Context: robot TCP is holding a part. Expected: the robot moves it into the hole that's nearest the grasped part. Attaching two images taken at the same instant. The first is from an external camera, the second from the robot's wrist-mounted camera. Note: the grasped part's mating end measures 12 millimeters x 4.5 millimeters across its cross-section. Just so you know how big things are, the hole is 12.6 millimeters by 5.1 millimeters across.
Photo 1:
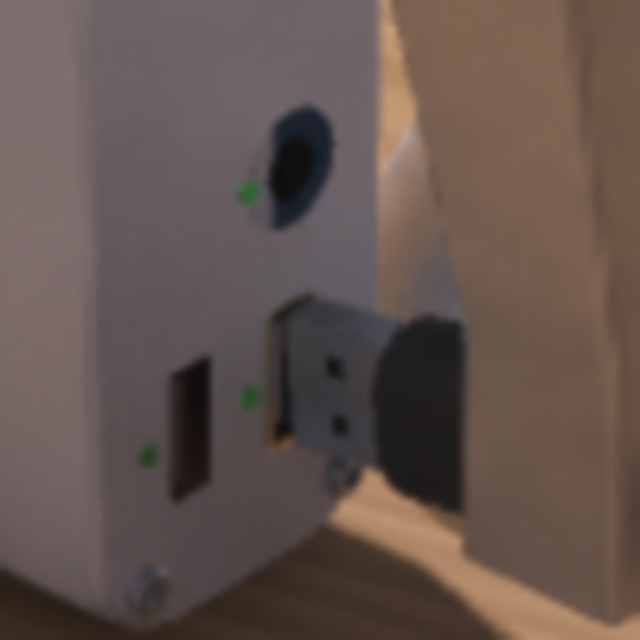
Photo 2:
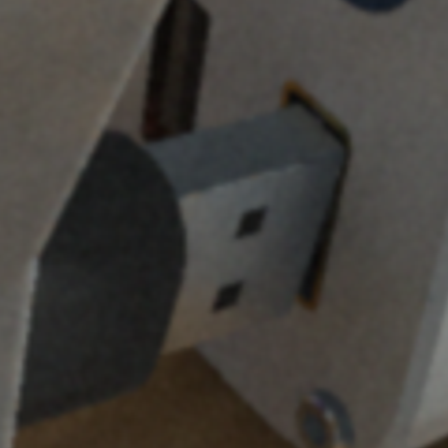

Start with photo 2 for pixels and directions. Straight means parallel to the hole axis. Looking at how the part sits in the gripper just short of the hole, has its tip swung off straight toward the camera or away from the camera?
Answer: Its tip has swung 5° away from the camera.

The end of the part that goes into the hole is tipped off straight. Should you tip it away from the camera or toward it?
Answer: toward

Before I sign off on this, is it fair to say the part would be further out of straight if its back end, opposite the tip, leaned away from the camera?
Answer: No

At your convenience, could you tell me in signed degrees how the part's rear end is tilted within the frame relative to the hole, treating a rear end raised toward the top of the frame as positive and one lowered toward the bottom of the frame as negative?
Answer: +5°
